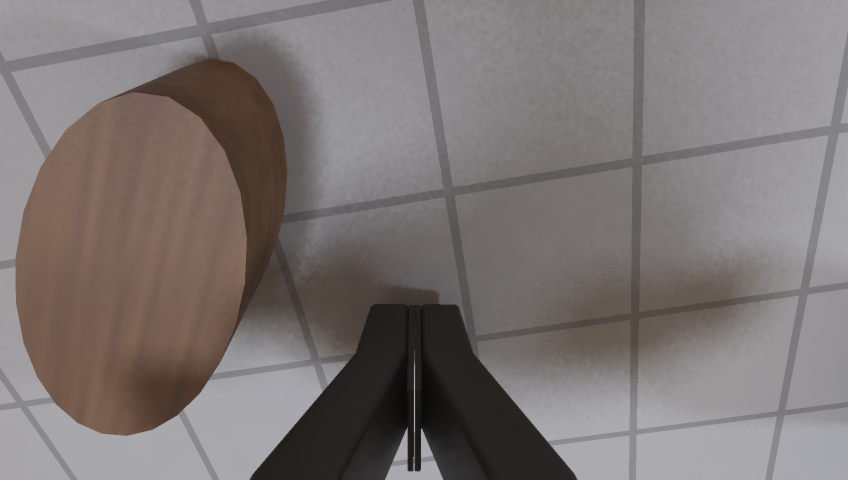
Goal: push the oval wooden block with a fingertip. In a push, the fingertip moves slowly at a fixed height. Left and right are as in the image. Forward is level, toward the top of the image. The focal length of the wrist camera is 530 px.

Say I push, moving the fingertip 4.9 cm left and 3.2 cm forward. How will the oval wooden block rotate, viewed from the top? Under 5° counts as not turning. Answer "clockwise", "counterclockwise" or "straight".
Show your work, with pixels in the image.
The push goes from (414, 342) to (190, 229).
In the image, it goes mostly left.
The center of mass is at (166, 250). Projected to the push's height, it's at (187, 227).
The push's line passes through the center of mass.
Pushing left, through the center of mass, slides it with almost no turn.
Answer: straight
